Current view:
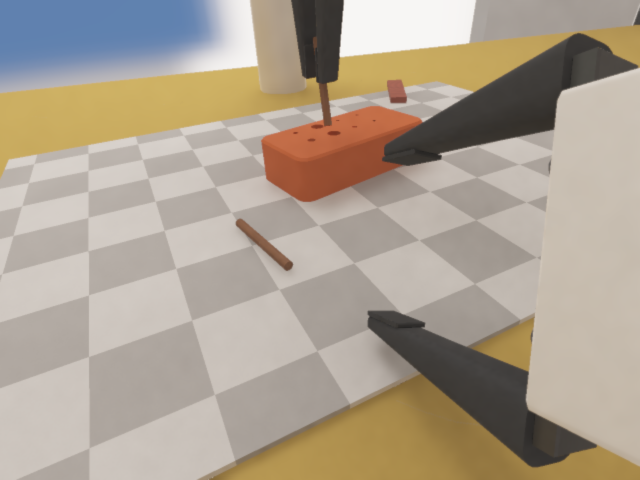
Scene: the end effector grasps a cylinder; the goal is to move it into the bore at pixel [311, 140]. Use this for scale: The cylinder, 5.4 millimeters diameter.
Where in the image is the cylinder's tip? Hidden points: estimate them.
[328, 125]

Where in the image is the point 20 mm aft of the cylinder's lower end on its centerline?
[324, 93]

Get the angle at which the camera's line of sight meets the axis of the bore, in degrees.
70°

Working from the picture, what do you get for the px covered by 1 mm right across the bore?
1.5

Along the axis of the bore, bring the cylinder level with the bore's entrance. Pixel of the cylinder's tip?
[328, 139]

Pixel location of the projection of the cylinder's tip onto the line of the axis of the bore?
[310, 125]

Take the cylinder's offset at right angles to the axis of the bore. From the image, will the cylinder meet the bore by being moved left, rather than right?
Yes

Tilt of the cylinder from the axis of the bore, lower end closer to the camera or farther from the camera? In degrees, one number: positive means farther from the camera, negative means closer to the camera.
-23
